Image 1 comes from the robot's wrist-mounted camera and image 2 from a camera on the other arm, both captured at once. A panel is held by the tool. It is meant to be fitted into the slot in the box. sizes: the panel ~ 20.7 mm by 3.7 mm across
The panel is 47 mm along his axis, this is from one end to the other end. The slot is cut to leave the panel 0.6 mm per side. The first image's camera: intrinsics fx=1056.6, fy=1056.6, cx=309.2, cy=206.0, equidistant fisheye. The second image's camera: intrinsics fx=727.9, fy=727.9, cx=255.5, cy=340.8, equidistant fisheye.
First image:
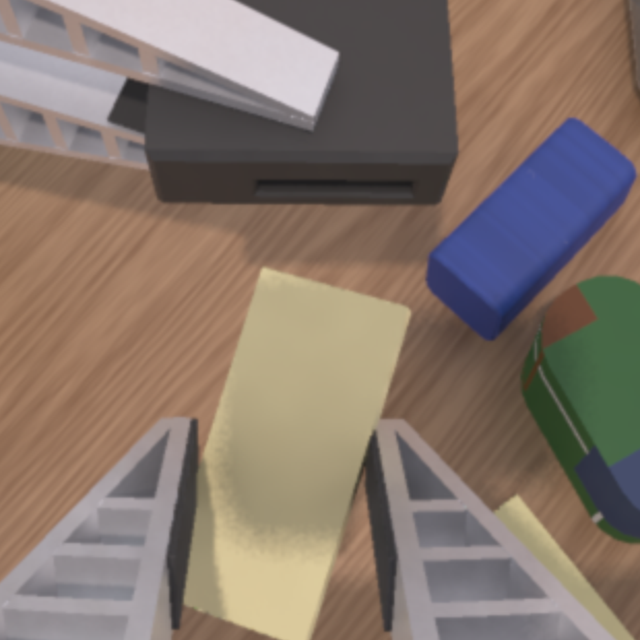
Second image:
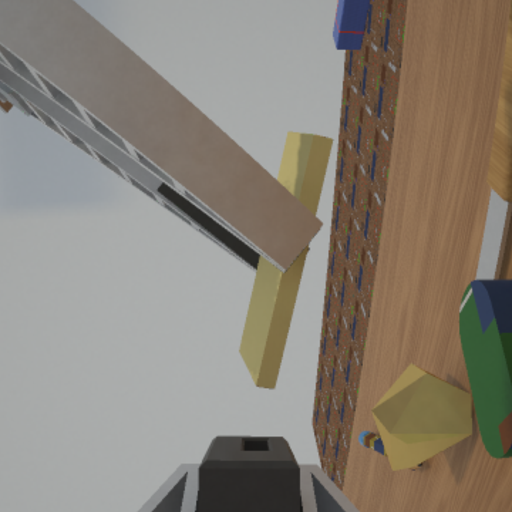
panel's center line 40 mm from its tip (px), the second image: (301, 170)
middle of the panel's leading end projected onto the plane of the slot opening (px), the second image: (255, 443)
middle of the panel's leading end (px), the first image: (336, 288)
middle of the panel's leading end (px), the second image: (255, 369)
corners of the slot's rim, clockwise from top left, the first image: (256, 180), (414, 182), (410, 196), (257, 195)
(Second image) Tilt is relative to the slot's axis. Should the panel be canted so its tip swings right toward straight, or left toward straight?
Right
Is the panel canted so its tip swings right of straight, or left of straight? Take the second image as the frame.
Left
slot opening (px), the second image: (256, 443)
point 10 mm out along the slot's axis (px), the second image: (256, 393)
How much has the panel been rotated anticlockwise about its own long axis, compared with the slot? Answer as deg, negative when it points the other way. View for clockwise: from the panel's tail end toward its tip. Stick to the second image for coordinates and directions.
+12
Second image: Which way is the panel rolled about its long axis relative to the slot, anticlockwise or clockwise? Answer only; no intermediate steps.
anticlockwise
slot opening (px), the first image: (335, 188)
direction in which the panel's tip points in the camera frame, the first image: [0.29, -0.94, 0.18]
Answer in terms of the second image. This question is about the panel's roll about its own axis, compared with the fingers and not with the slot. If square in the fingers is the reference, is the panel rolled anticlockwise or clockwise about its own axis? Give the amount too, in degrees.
anticlockwise, 14 degrees
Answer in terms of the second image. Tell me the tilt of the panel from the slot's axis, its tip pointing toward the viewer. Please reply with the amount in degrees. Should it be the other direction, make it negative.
-17
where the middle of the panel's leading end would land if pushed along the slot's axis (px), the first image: (335, 188)
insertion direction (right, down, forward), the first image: [0.00, -0.92, 0.39]
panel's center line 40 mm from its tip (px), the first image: (248, 573)
